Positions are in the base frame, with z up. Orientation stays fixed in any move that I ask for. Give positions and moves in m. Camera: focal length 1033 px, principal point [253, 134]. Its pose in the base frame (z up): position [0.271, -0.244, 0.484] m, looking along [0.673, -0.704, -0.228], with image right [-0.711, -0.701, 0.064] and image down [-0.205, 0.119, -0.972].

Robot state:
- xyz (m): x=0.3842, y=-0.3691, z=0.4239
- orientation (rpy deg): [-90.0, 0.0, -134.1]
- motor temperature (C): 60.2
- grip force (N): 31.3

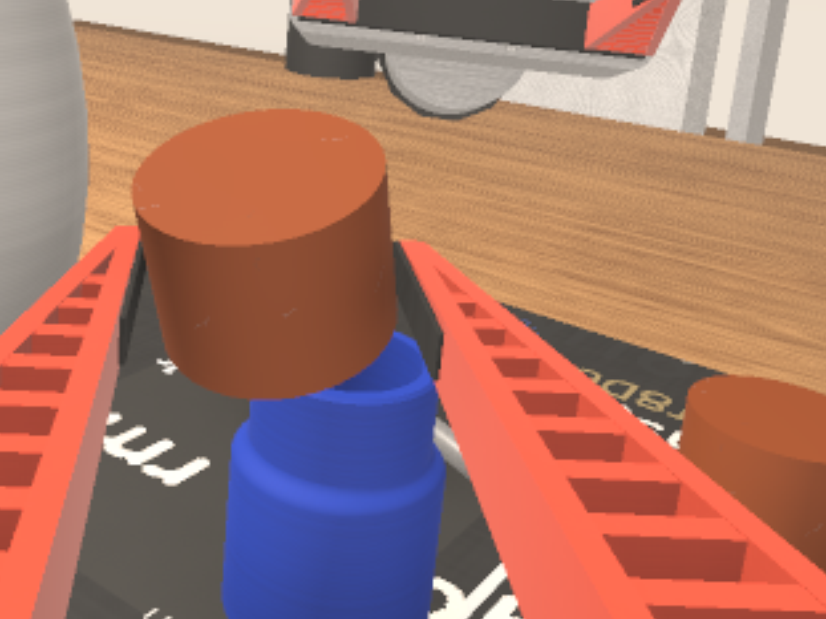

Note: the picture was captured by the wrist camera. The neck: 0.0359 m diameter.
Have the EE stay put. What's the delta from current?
x=0.0000, y=0.0000, z=0.0000
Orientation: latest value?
[-90.0, 0.0, -134.1]
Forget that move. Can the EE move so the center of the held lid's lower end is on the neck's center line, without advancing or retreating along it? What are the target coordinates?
x=0.3855, y=-0.3909, z=0.4239
